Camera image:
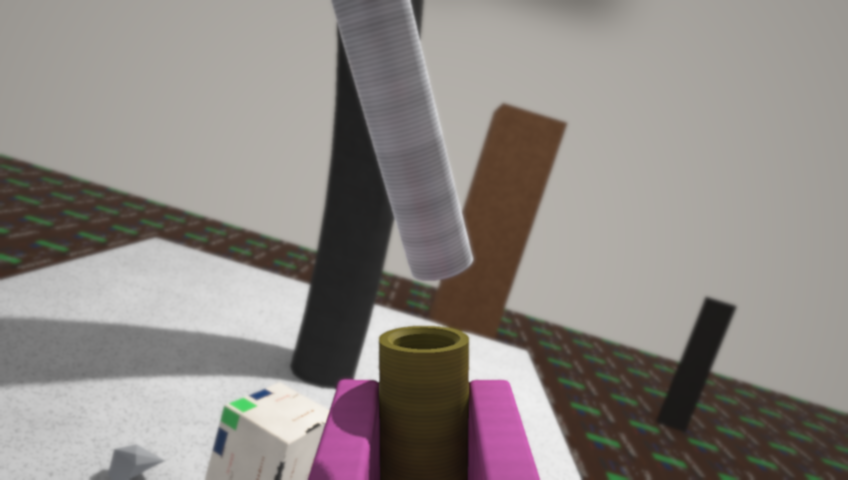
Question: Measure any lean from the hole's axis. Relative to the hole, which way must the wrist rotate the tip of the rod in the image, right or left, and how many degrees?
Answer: Left, 14 degrees

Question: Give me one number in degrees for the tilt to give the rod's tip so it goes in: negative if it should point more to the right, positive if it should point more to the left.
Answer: +14°

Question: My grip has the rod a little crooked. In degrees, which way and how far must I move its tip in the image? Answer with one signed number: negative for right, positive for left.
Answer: 14°

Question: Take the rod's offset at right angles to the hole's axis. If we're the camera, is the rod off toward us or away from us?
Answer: toward us

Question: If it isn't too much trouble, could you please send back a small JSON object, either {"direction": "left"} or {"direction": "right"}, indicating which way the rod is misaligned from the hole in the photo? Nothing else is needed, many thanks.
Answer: {"direction": "right"}

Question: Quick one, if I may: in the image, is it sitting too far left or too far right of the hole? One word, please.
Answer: right

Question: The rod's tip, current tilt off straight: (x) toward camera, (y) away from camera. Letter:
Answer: y
